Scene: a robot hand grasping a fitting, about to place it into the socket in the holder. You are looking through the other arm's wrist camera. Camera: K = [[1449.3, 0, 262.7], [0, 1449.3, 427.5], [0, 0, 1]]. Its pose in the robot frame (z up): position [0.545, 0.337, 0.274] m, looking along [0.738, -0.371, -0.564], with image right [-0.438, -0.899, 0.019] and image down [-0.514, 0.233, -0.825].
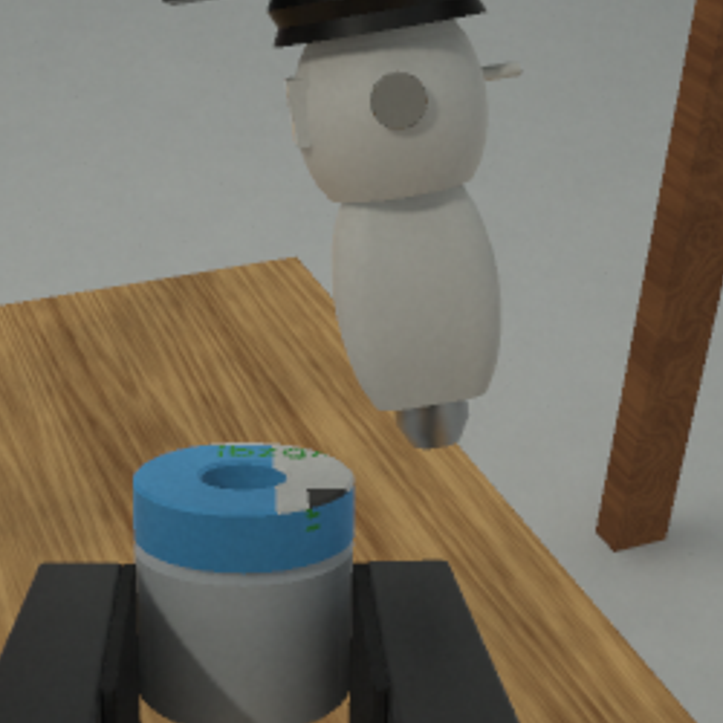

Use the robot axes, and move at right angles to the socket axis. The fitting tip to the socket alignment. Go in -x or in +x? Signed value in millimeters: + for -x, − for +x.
-3.0

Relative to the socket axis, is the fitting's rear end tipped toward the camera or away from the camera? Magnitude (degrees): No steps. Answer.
Away, 1°

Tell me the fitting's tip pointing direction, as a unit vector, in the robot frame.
[-0.36, -0.02, -0.93]

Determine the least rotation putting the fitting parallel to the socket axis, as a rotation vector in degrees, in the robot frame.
[7, -5, -3]

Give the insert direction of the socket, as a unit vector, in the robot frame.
[-0.28, 0.12, -0.95]

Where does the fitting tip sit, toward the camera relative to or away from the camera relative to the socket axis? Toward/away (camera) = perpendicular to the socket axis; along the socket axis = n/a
Away

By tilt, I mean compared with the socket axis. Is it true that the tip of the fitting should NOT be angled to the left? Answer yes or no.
no

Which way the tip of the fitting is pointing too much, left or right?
It points too much to the right.

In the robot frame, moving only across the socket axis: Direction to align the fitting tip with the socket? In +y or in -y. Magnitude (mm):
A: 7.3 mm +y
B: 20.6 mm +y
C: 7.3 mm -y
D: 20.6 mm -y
B

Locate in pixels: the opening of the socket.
[243, 474]

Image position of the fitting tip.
[435, 441]

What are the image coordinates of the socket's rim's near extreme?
[240, 488]

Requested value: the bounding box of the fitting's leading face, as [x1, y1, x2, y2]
[410, 433, 460, 449]

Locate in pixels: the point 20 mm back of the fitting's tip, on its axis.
[409, 251]

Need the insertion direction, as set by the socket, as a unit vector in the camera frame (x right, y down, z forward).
[0.00, 0.96, 0.29]

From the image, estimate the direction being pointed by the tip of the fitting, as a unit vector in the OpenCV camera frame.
[0.16, 0.95, 0.26]

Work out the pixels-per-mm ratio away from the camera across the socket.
3.2

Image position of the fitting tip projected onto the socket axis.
[243, 460]

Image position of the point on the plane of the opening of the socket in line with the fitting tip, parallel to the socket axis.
[435, 454]
